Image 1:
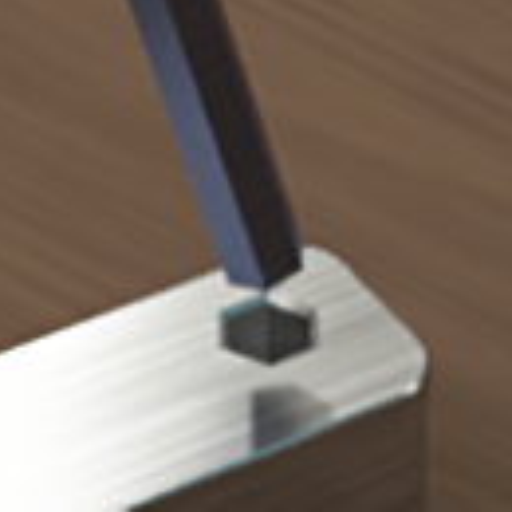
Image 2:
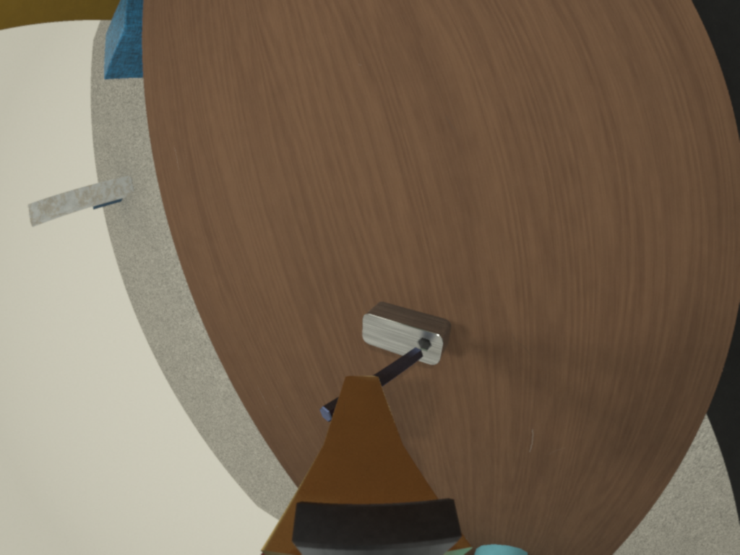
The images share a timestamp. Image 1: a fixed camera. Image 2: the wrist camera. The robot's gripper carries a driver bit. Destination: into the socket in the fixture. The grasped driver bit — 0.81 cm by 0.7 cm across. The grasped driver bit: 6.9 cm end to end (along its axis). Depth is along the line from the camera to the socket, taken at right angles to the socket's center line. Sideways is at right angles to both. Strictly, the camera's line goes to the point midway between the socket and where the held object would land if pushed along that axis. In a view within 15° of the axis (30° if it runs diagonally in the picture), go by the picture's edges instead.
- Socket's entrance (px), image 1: x=268, y=328
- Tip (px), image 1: x=266, y=265
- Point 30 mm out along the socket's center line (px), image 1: x=266, y=64
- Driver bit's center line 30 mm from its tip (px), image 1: x=180, y=17
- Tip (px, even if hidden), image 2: x=417, y=353
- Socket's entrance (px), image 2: x=424, y=344
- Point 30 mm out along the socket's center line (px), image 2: x=404, y=374
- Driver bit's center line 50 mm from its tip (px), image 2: x=356, y=395
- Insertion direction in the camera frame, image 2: [0.48, -0.34, 0.81]
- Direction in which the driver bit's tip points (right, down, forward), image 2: [0.67, -0.21, 0.71]
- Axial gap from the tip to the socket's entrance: 8.4 mm
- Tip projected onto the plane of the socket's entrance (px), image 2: x=422, y=345
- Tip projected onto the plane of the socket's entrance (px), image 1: x=267, y=337

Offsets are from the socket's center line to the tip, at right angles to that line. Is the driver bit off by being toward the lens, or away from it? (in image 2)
Away from the lens, 1.2 mm.

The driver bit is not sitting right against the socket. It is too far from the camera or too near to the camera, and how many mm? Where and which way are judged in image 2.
Too far from the camera, by 1.2 mm.

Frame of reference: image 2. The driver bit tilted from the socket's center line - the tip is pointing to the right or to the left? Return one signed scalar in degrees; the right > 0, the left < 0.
14

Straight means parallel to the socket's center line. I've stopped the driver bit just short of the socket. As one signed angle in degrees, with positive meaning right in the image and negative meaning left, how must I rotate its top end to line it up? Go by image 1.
14°

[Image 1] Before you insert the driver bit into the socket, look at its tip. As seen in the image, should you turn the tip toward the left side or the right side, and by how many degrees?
The left side, 14 degrees
